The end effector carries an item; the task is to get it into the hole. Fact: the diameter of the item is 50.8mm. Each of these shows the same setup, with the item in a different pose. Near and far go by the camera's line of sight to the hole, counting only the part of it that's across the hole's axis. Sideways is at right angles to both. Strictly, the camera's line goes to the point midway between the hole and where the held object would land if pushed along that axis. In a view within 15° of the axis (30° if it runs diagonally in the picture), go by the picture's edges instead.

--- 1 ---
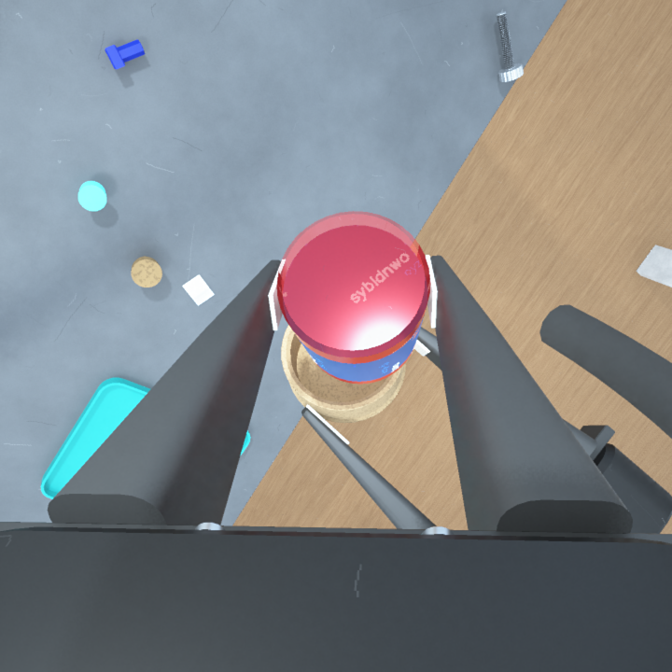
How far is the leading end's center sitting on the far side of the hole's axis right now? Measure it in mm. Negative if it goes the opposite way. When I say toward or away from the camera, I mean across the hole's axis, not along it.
-2
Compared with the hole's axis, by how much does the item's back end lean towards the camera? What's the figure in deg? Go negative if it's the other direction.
6
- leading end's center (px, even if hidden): (360, 328)
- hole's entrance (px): (342, 348)
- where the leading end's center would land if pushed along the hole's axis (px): (363, 349)
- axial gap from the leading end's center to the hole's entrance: 31 mm

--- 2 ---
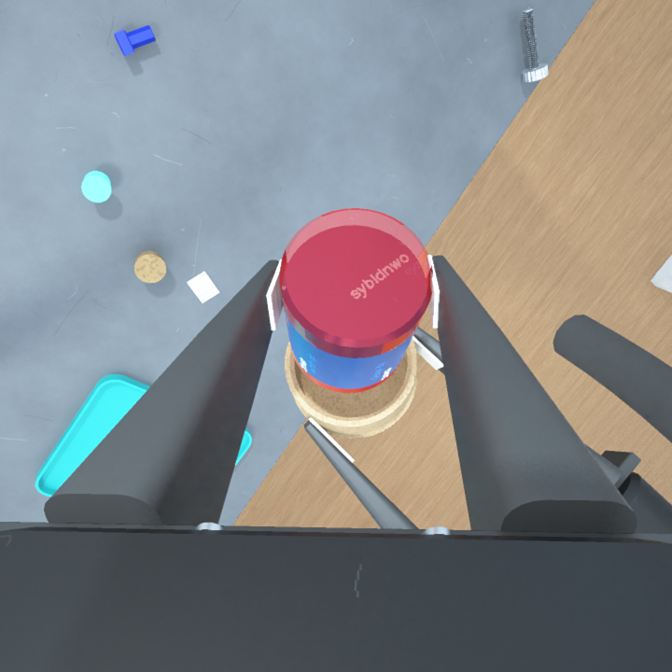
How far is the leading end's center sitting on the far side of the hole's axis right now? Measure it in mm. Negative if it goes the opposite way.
5
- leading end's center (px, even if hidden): (347, 338)
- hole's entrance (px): (350, 359)
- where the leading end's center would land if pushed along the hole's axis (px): (350, 350)
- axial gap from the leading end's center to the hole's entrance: 18 mm

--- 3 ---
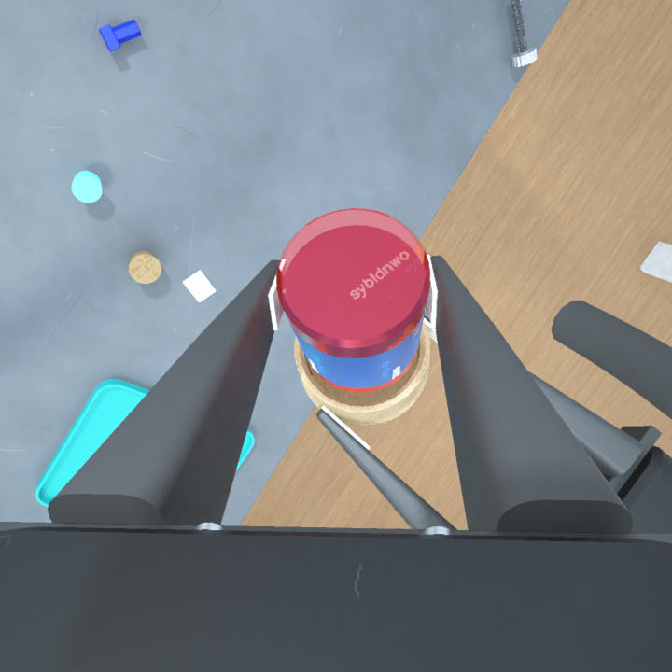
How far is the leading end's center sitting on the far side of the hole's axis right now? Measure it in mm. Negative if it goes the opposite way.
0
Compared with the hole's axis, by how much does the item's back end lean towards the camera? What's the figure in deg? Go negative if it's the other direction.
0
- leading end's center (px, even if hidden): (360, 337)
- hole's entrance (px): (361, 344)
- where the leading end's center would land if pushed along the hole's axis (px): (361, 344)
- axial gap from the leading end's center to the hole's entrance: 9 mm

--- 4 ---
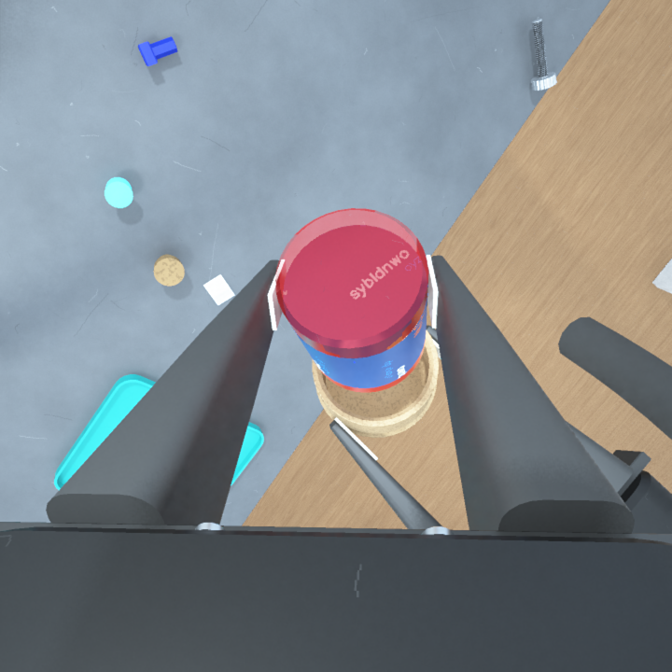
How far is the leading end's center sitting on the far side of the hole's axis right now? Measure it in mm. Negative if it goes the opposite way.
3
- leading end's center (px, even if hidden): (367, 337)
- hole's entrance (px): (374, 362)
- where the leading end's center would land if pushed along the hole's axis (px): (369, 357)
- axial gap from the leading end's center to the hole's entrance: 31 mm

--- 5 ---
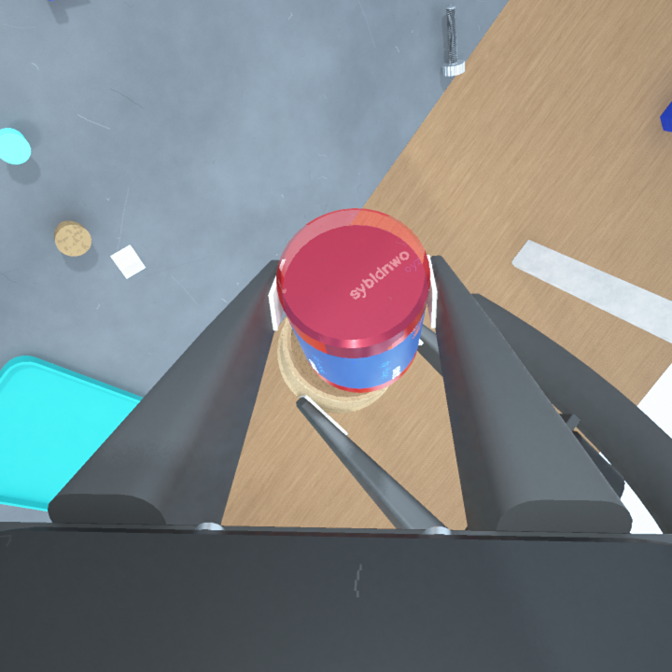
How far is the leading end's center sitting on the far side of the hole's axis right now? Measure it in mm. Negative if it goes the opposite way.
-5
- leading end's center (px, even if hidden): (360, 337)
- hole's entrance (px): (345, 339)
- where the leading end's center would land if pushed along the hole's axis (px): (350, 353)
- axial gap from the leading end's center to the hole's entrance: 28 mm

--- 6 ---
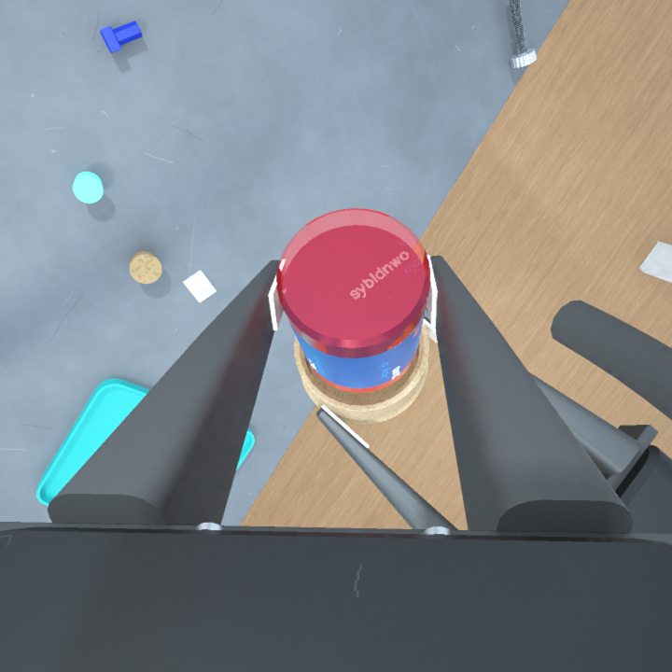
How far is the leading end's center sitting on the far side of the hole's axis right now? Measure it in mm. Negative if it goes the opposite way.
-1
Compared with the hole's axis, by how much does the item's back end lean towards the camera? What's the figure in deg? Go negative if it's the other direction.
0
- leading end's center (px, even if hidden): (360, 337)
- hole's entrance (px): (360, 344)
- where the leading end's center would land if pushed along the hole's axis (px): (361, 345)
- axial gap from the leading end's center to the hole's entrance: 11 mm

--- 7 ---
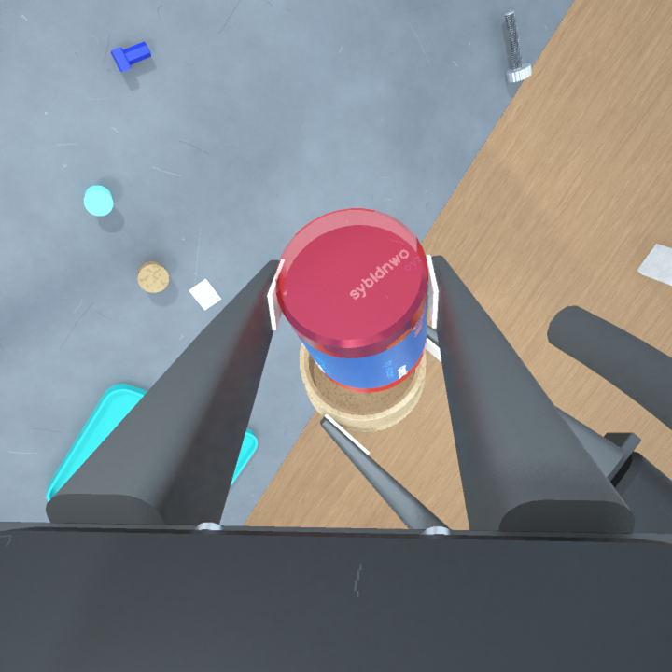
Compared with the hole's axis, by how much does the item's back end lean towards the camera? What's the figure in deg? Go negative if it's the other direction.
0
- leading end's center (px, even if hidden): (368, 337)
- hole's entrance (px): (362, 357)
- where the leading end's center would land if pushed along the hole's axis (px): (370, 356)
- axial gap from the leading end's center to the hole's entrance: 29 mm

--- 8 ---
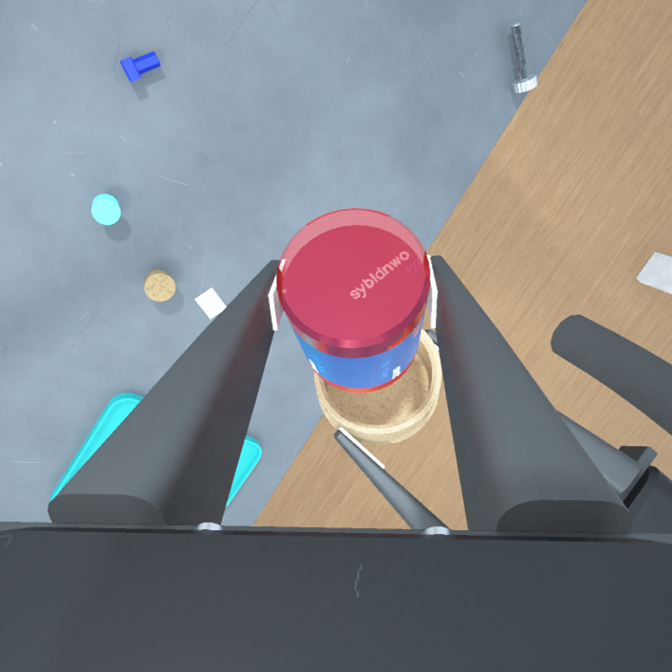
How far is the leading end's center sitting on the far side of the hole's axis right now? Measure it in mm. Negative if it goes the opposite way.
7
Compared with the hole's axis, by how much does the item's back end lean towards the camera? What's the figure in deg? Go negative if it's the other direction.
1
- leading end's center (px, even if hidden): (360, 337)
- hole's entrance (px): (377, 369)
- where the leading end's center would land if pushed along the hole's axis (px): (362, 358)
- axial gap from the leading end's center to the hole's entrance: 30 mm
